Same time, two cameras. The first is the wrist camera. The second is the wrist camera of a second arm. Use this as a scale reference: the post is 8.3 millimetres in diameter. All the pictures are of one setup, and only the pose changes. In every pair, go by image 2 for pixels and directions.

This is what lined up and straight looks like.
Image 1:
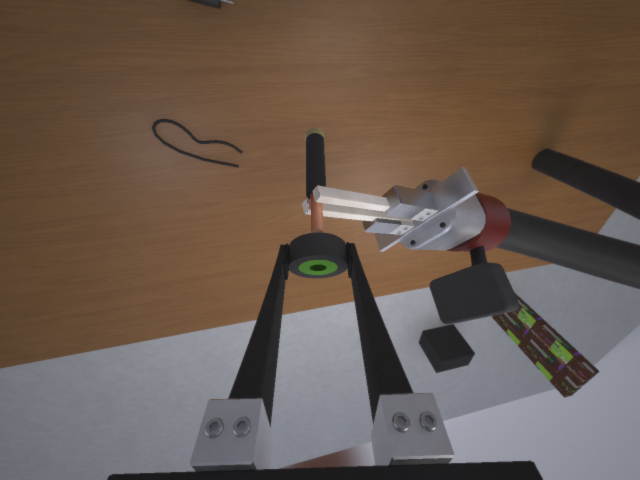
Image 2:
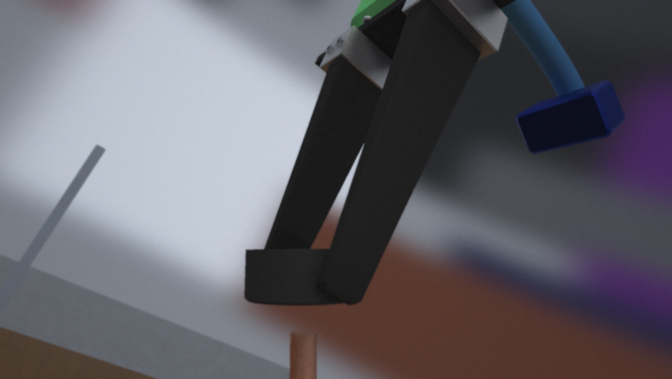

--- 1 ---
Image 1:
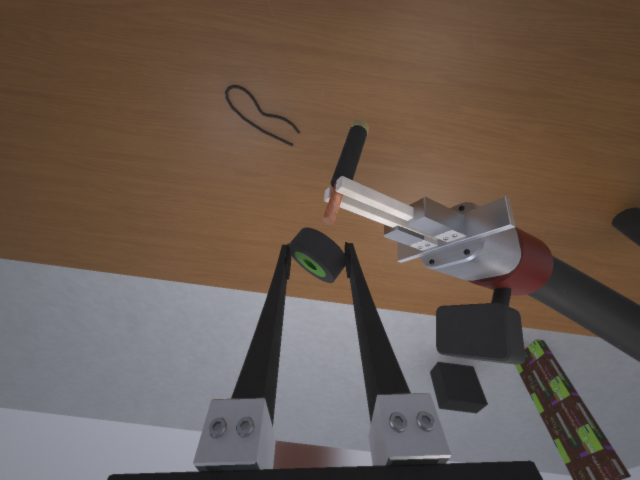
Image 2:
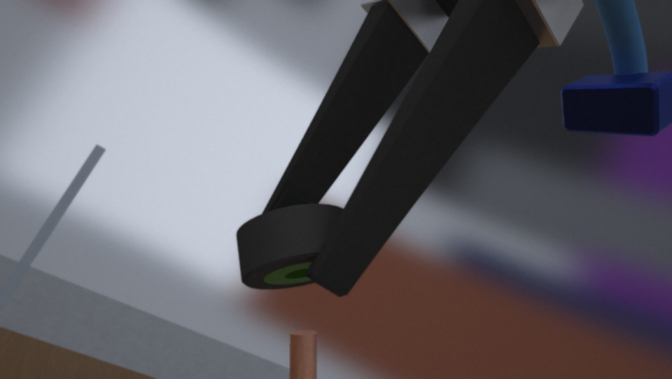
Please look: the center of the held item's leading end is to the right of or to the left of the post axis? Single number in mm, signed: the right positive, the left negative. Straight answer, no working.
-1
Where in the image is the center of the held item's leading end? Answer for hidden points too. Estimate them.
[301, 273]
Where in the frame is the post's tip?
[303, 332]
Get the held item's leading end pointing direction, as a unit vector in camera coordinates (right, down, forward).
[0.20, 0.89, -0.41]

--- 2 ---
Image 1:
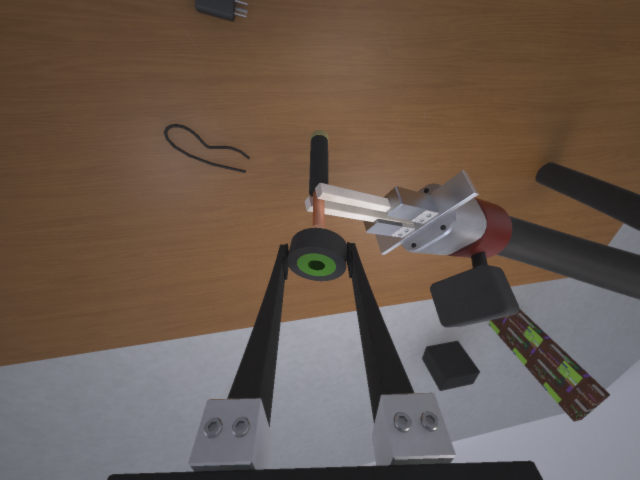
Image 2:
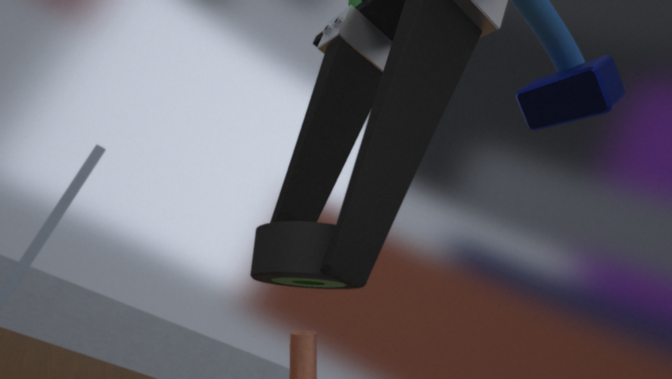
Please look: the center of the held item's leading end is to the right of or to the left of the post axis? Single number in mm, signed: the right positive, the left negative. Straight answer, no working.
1
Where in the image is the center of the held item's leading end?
[308, 282]
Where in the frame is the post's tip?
[303, 332]
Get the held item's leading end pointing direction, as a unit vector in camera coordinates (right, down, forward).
[-0.06, 0.94, -0.33]

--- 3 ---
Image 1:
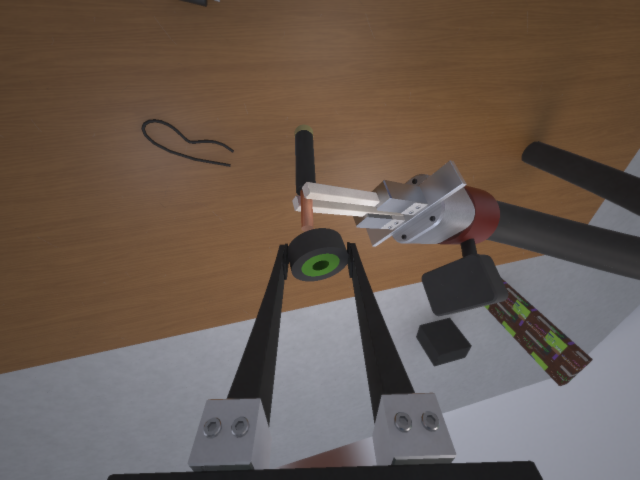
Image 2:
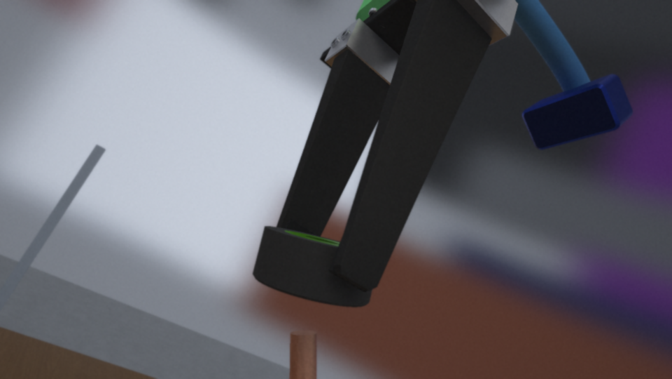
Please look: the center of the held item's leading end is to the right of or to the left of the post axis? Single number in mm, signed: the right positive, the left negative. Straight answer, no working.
2
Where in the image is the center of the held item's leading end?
[310, 288]
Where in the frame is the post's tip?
[303, 332]
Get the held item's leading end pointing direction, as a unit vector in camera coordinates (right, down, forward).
[-0.24, 0.97, -0.08]
